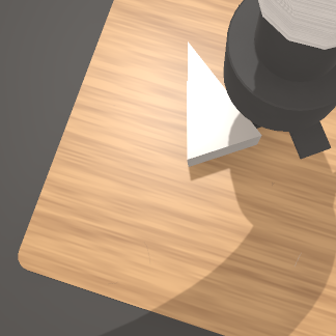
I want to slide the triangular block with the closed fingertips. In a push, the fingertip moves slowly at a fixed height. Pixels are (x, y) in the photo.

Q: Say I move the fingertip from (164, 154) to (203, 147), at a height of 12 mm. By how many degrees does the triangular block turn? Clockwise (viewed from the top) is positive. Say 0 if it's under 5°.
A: -24
